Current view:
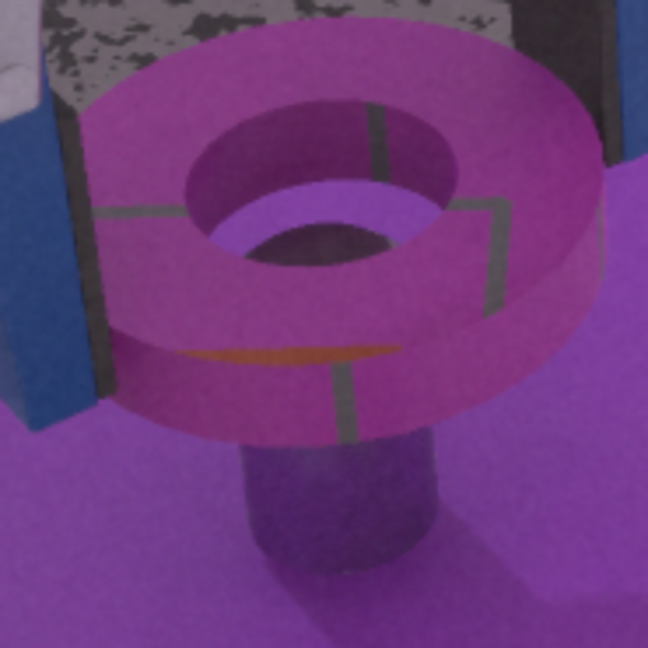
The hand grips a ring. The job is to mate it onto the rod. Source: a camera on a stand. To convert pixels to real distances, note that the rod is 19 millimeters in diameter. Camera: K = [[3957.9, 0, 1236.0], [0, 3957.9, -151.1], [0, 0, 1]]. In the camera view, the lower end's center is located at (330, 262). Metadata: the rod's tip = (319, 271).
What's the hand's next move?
It's lined up and straight, so slide it straight on.
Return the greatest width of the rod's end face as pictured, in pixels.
158 px
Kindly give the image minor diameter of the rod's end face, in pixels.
97 px
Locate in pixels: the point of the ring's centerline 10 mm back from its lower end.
(322, 181)
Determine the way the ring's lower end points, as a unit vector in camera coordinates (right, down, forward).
[-0.05, 0.83, 0.55]
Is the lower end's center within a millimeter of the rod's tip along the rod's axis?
Yes
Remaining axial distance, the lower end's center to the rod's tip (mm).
1 mm
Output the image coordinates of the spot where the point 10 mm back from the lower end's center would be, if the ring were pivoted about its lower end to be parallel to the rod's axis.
(322, 181)
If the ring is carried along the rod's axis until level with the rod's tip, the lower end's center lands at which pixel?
(330, 267)
